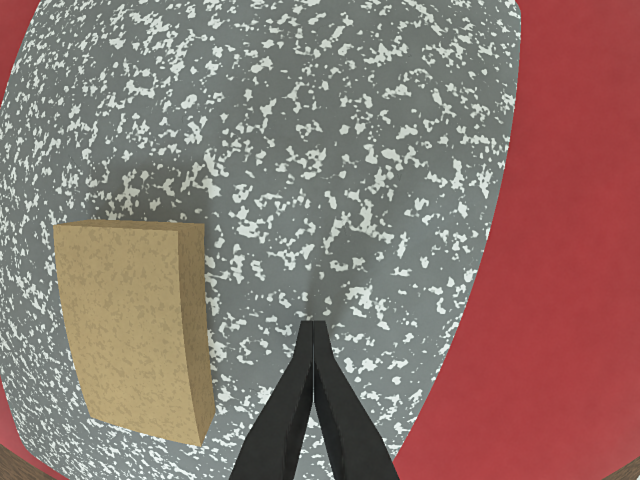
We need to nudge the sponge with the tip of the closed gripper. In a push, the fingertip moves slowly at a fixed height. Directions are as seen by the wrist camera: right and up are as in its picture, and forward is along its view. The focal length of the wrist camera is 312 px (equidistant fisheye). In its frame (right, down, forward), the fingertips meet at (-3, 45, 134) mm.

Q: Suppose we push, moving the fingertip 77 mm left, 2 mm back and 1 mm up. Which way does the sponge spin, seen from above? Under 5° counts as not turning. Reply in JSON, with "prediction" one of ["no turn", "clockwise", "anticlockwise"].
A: {"prediction": "no turn"}

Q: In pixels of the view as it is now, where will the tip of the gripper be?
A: (154, 332)

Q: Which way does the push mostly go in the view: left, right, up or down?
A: left

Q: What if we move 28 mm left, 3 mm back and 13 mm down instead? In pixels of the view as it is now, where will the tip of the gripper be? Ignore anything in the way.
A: (251, 368)
